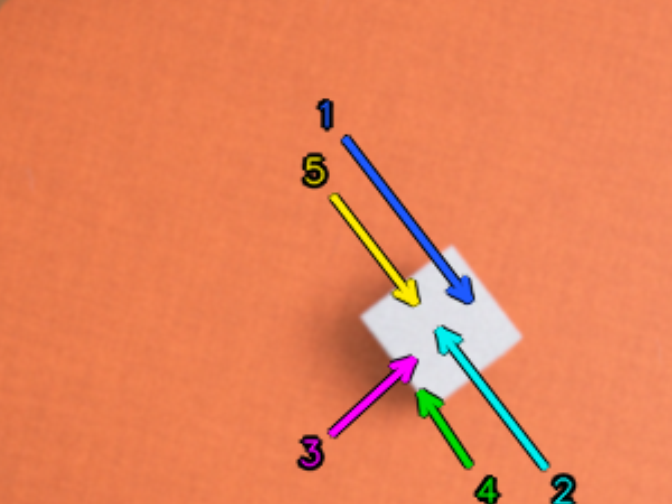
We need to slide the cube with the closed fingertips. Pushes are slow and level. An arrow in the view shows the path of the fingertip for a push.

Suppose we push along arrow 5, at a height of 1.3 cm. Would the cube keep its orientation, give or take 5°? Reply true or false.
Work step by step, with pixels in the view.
The push goes from [334, 197] to [414, 301].
In the view, it goes mostly down.
The center of mass is at [441, 332].
The push's line passes through the center of mass.
Pushing down, through the center of mass, slides it with almost no turn.
Answer: true
